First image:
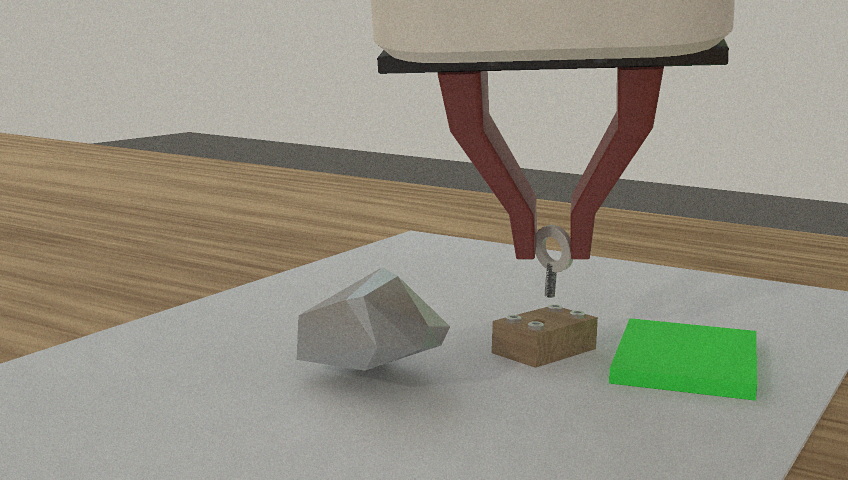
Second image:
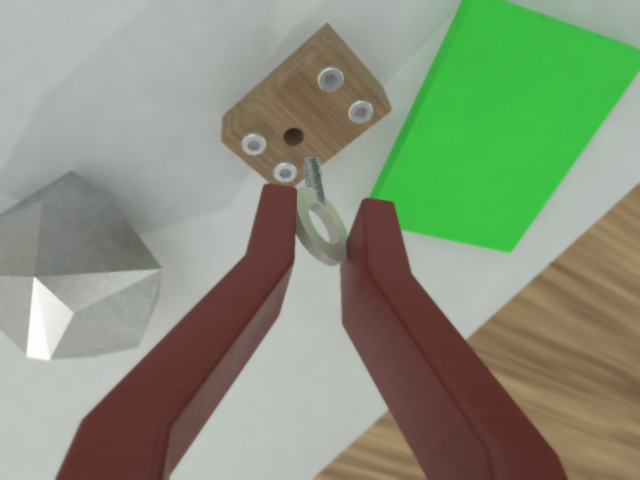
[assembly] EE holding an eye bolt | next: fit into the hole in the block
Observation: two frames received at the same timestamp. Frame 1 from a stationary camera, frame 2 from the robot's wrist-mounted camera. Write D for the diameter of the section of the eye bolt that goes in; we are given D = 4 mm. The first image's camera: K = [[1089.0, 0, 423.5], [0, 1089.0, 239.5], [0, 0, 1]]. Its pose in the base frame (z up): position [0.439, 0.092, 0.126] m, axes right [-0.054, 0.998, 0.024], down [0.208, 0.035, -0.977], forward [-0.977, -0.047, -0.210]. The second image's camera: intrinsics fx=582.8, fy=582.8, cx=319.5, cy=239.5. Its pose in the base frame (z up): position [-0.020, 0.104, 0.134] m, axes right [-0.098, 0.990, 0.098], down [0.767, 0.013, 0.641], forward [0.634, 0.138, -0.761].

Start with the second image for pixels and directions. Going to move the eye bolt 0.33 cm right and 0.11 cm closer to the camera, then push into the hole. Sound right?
No. That move goes the wrong way. Tilt the eye bolt's tail end 11° closer to the camera, pivoting on its tip. Shift the eye bolt 0.33 cm left and 0.11 cm closer to the camera. Then push it straight in.
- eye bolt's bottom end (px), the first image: [549, 295]
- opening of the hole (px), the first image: [538, 321]
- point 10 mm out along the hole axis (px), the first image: [540, 295]
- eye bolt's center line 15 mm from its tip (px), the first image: [552, 258]
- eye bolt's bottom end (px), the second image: [311, 162]
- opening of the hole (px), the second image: [293, 137]
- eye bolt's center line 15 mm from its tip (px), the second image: [317, 211]
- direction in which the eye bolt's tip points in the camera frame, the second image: [-0.10, -0.77, 0.63]
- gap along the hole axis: 1.00 cm
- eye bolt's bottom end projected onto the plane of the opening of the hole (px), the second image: [307, 139]
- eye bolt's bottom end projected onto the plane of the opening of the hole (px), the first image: [548, 321]

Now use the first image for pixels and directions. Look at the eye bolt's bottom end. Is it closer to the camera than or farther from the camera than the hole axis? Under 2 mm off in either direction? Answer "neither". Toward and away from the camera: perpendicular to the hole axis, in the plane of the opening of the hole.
neither
